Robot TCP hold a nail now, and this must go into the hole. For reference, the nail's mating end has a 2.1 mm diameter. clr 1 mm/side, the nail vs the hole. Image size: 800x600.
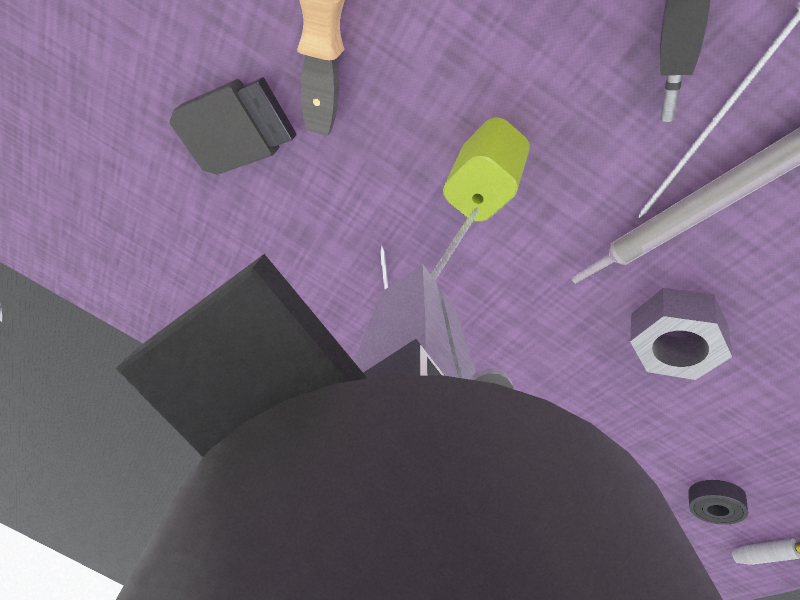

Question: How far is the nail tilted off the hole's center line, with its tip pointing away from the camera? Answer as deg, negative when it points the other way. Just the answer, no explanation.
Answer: 4
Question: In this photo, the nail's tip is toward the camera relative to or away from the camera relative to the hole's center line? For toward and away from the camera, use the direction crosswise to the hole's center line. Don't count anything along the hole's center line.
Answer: Away
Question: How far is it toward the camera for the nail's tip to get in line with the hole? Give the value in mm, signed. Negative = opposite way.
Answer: 2.6
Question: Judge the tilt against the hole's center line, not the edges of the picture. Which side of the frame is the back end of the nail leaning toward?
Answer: Left
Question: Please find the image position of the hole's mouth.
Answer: (477, 198)
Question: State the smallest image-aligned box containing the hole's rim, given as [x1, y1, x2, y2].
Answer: [472, 193, 483, 203]
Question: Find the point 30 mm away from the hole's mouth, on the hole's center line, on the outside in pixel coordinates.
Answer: (457, 251)
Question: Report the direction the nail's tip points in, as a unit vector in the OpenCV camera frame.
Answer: [0.39, -0.56, 0.73]
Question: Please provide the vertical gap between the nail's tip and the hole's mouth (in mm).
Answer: 1.0 mm
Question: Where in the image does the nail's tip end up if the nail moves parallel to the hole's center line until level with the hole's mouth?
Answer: (478, 205)
